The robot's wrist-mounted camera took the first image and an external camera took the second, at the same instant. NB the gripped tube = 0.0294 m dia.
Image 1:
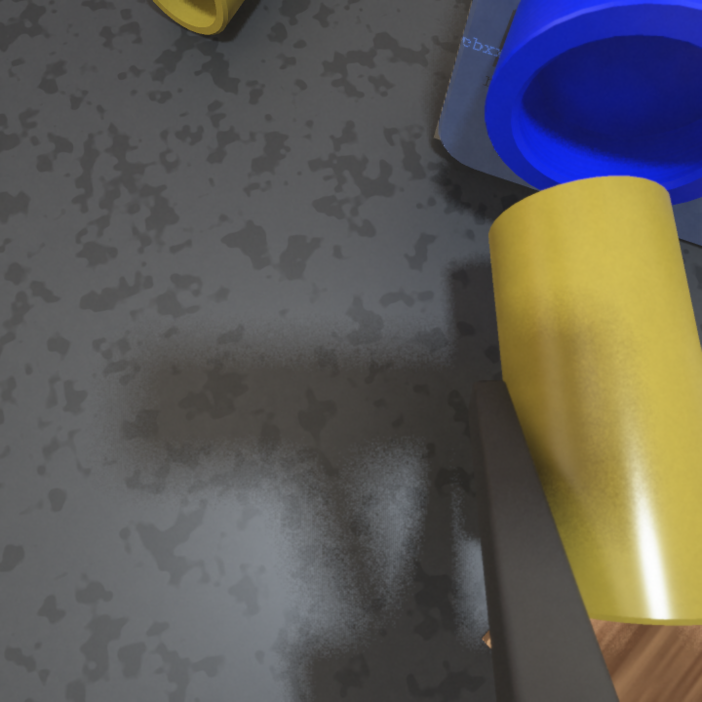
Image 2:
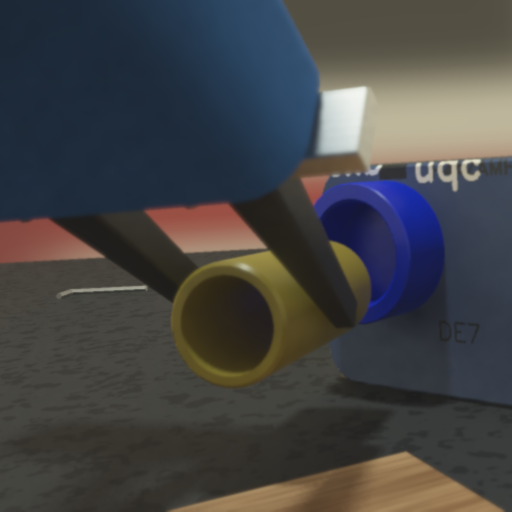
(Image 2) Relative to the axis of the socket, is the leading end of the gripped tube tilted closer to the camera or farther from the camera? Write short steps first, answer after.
Leading end at (325, 288)
50 mm back along its center line: (248, 317)
If it were straight, that would be at (188, 318)
The difference has a component of 47.8 px closer to the camera
At about 2.61 px/mm, that's 47.8 / 2.61 = 18.3 mm
Its back end leans asin(18.3 / 50) = 21° that way, so its leading end points farther from the camera
Final answer: farther
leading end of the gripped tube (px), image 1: (573, 224)
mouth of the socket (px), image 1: (618, 129)
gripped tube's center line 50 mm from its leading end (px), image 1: (618, 521)
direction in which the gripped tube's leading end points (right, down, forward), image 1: [-0.02, -0.97, 0.26]
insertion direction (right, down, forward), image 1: [0.35, -0.91, 0.24]
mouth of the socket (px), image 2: (352, 254)
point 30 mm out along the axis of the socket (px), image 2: (283, 266)
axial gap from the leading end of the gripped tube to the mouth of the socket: 13.5 mm
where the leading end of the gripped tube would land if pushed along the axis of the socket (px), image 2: (354, 282)
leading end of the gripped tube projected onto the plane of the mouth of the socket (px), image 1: (592, 162)
